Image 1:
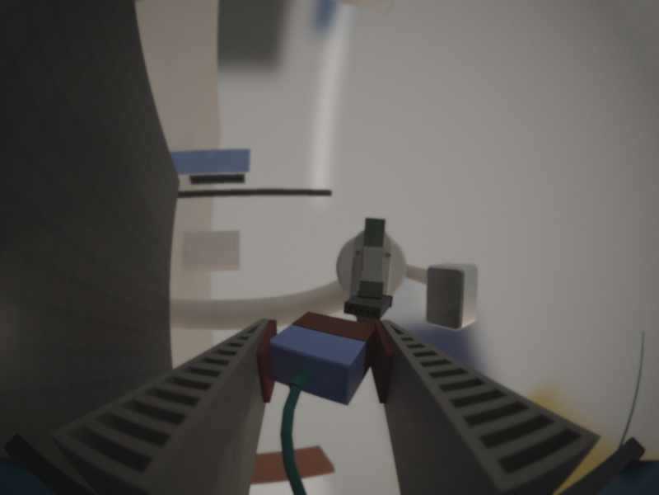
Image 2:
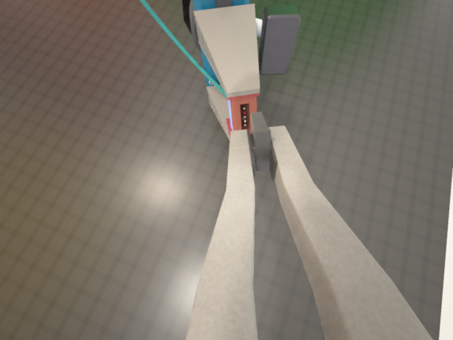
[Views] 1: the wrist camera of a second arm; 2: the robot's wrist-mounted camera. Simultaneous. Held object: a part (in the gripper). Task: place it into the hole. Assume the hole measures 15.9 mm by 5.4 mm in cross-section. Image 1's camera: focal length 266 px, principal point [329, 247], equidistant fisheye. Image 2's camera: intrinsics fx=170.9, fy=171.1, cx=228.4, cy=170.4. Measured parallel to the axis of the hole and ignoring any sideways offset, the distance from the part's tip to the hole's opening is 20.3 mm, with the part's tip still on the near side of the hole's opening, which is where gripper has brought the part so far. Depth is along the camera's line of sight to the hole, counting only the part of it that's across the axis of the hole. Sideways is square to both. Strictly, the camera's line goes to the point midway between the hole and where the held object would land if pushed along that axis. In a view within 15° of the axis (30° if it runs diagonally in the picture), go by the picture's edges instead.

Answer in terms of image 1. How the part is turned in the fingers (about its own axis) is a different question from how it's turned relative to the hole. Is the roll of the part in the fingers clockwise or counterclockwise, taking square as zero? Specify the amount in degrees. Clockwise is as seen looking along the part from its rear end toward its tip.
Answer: 0 deg

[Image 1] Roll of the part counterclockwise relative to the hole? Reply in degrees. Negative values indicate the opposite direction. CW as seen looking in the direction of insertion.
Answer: 0

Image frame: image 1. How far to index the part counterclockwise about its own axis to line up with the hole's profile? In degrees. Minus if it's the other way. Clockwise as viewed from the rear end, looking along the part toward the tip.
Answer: 0

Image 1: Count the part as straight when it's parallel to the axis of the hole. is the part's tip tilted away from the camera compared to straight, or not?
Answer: no

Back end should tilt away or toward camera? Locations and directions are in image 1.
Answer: toward

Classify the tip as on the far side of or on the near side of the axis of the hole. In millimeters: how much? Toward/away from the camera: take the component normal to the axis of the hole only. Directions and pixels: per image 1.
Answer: 1.6 mm to the near side

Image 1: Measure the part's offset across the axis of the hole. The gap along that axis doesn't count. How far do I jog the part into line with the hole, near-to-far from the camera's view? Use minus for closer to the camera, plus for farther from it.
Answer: +1.6 mm

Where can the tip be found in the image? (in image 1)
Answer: [361, 310]

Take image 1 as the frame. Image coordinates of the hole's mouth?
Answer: [340, 336]

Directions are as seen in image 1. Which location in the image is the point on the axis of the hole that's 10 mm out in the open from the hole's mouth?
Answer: [350, 324]

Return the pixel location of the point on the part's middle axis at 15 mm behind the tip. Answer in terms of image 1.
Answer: [370, 303]

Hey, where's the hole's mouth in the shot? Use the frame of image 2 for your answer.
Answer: [245, 117]

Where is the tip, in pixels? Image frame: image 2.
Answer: [256, 127]

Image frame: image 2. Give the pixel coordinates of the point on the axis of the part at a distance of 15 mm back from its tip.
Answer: [259, 141]

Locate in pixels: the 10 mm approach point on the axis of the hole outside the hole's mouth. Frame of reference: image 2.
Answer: [249, 123]

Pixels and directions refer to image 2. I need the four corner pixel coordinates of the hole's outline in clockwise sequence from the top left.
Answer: [239, 104], [249, 103], [250, 129], [241, 131]

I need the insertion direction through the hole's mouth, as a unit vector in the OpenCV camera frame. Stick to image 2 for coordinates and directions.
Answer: [-0.12, -0.55, 0.83]

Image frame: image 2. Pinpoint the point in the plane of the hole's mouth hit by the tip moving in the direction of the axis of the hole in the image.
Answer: [247, 116]

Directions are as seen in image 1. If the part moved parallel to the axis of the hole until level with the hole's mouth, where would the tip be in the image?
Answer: [342, 333]
